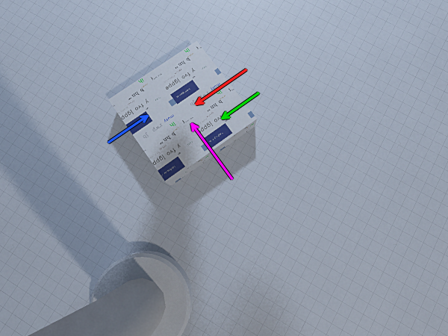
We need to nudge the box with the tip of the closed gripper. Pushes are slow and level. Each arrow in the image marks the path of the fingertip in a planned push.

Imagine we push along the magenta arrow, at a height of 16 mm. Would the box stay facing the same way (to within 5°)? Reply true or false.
true
